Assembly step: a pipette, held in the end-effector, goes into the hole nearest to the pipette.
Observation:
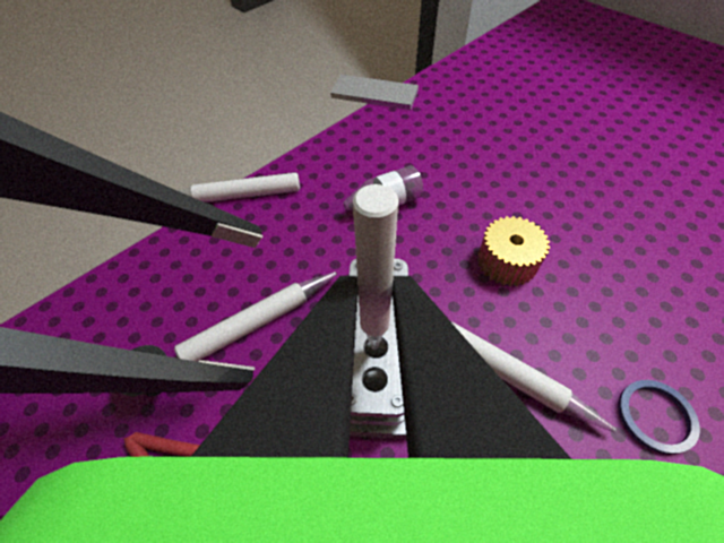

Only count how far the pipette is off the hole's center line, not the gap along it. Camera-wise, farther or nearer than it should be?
Nearer
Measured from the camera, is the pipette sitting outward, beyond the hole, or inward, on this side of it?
Inward
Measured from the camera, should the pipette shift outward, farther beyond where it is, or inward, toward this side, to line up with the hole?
Outward
